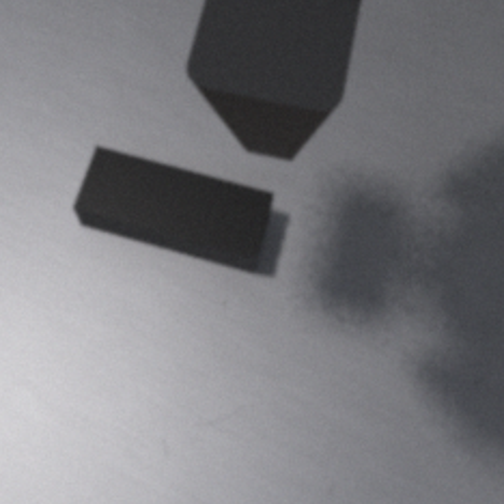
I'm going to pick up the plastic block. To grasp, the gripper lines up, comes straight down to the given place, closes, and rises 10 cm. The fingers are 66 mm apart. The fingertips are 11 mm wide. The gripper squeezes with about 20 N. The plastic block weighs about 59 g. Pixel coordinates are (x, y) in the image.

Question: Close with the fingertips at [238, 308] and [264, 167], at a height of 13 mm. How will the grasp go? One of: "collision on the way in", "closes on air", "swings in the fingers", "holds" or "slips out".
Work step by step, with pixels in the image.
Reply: Way in: clear.
The fingers overlap it by 12 mm from their tips.
Width at the pads: 31 mm
Once gripped, the pads press on it head-on.
Weight: about 59 g
Center of mass: [175, 209], 38 mm horizontally from the middle of where it's gripped
The pads can hold that.
Answer: holds
